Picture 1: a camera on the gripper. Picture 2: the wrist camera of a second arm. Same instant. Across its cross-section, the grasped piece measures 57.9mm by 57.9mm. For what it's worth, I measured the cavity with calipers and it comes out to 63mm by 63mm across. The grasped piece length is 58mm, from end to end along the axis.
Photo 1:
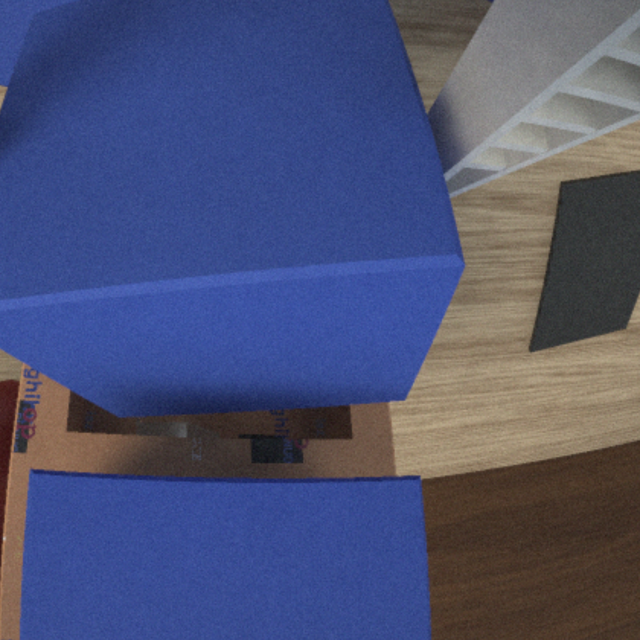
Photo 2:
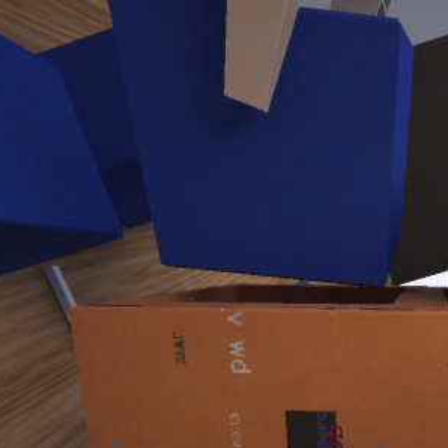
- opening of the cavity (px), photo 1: (213, 308)
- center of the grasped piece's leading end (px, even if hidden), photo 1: (254, 279)
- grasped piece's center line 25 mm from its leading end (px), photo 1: (231, 217)
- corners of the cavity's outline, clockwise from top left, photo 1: (96, 200), (328, 214), (352, 439), (66, 431)
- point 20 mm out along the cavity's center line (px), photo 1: (221, 261)
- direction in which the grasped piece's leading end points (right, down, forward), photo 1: [0.20, 0.34, 0.92]
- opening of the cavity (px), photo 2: (297, 292)
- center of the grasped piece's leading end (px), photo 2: (302, 246)
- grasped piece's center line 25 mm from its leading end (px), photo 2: (299, 160)
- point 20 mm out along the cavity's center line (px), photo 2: (294, 224)
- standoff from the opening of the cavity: 14.0 mm
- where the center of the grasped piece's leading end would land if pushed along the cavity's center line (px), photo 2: (304, 290)
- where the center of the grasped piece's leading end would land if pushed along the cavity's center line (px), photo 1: (245, 310)
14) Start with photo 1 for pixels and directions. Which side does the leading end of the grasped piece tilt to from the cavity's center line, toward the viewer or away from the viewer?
away
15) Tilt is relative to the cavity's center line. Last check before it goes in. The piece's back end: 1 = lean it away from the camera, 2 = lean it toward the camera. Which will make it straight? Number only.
1
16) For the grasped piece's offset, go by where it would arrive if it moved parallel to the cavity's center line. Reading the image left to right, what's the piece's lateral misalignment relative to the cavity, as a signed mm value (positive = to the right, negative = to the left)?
+7.6 mm
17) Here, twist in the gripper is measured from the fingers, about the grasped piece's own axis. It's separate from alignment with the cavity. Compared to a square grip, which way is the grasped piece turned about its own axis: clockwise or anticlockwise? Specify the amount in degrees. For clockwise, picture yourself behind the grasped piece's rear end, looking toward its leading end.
0.3° anticlockwise
